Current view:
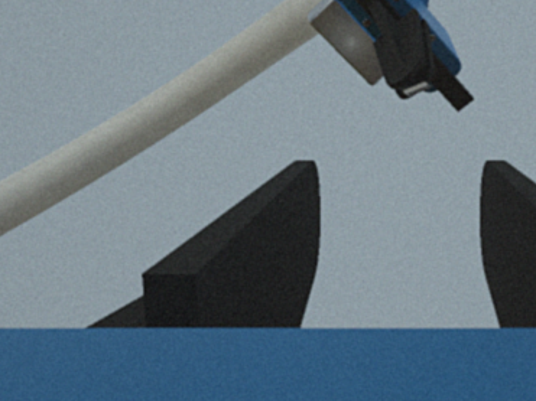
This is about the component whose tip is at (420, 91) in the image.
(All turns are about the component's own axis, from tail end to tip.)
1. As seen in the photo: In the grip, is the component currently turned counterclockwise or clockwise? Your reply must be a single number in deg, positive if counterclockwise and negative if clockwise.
-23

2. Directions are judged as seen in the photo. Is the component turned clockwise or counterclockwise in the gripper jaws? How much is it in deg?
clockwise, 23°

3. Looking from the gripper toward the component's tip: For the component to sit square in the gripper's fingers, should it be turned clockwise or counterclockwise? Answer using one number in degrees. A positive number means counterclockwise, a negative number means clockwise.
-23
